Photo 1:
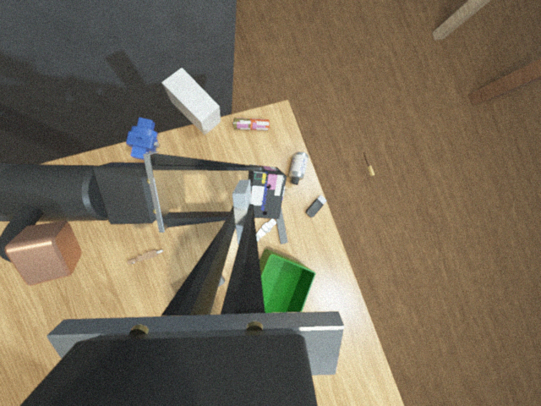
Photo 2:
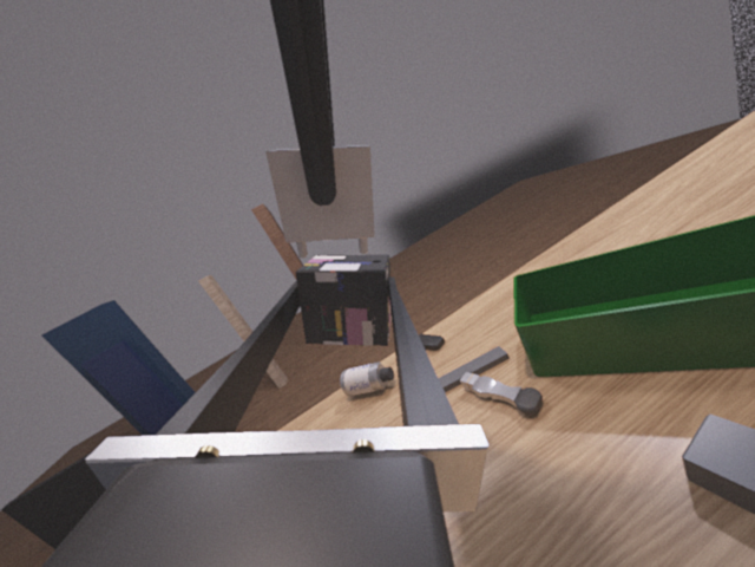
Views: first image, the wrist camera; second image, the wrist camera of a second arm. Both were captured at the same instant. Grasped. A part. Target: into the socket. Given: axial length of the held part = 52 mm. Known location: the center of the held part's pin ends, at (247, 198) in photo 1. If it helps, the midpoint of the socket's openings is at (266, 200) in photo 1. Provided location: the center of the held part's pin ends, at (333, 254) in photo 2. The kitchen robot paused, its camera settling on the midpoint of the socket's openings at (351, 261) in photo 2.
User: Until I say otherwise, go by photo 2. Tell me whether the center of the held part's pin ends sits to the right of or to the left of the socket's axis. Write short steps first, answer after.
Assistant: Leading end at (333, 254), socket at (351, 261)
Gap along the axis ≈ 10.4 mm
Pushed straight in, it lands at (335, 272)
Its miss has a component of 16.5 px to the left
Scale that way ≈ 1.67 px/mm
Offset = 16.5 / 1.67 = 9.9 mm
Final answer: Left
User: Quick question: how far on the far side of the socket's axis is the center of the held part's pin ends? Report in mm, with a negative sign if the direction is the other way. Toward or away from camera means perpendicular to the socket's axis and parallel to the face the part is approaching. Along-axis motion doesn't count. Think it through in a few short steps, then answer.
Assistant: Photo 2: leading end at (333, 254), socket at (351, 261)
Photo 1: leading end at (247, 198), socket at (266, 200)
Let g be the gap along the axis, d the offset away from photo 2's camera, and s the offset to the right in photo 2
s ≈ -9.9 mm
In photo 2 it looks 4.5 mm out along the axis: 0.97 g + 0.26 d + 0.01 s = 4.5
In photo 1 it looks -17.6 mm across the axis (right is positive): 0.96 d - 0.29 s = -17.6
Solving: g = 10.5 mm, d = -21.3 mm
Final answer: -21.3
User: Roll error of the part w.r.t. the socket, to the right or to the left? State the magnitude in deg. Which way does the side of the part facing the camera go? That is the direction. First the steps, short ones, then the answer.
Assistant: Across its leading end, its midline runs from (299, 256) to (368, 252)
Matched to the socket, that would run from (300, 254) to (367, 254)
So it's rolled about 10° to the right
Final answer: Right, 10 deg
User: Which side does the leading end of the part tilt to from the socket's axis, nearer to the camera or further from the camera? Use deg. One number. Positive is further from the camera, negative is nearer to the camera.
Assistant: +9
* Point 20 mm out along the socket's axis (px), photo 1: (269, 207)
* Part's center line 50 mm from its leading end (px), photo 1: (241, 219)
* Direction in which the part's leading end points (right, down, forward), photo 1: [-0.02, -0.37, 0.93]
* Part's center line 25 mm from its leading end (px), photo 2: (327, 208)
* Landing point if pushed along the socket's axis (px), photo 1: (246, 195)
